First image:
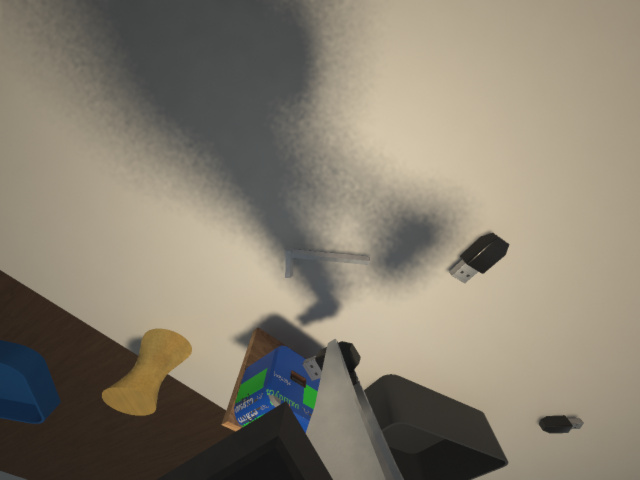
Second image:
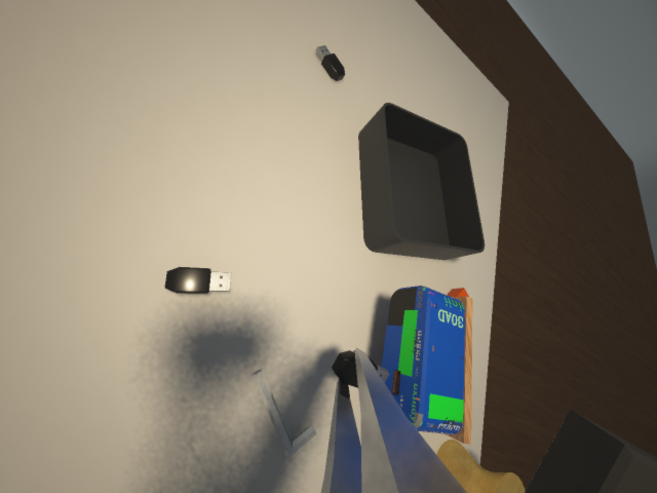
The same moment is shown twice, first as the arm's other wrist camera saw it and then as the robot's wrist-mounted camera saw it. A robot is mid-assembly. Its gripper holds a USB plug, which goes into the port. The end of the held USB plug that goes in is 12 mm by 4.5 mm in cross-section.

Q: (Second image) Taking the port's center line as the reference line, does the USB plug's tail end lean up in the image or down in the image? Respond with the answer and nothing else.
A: Up

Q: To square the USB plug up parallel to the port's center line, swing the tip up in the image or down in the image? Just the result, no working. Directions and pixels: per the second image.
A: Up

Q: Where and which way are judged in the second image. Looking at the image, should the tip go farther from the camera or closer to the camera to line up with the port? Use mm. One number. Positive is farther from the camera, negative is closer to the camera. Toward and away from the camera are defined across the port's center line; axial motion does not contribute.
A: -2.1

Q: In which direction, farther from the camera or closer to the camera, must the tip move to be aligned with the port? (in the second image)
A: Closer

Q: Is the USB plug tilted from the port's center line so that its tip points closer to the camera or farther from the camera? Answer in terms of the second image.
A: Farther

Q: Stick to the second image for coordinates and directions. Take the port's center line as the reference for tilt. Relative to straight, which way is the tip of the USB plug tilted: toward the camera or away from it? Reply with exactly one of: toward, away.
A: away

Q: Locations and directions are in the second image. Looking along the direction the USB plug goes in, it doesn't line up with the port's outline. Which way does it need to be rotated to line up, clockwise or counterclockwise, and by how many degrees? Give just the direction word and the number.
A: counterclockwise 25

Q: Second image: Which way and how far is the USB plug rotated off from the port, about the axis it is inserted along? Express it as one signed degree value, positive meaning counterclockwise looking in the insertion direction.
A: -25°

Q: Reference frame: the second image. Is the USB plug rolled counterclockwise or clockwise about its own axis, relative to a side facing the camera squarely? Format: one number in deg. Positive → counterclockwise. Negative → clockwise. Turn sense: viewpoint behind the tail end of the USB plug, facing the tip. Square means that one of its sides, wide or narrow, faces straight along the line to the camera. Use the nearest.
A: -24
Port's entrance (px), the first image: (298, 379)
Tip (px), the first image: (308, 370)
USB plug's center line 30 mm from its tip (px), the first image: (348, 355)
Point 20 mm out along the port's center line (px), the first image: (321, 366)
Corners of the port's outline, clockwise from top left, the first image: (291, 370), (305, 379), (305, 387), (290, 378)
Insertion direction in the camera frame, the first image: [-0.72, 0.59, 0.36]
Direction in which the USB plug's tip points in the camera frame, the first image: [-0.79, 0.48, 0.39]
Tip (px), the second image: (383, 379)
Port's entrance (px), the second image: (396, 382)
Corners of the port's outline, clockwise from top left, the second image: (394, 370), (400, 372), (398, 395), (392, 392)
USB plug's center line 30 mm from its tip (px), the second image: (344, 365)
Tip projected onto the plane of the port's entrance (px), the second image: (394, 381)
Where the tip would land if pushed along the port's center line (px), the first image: (298, 375)
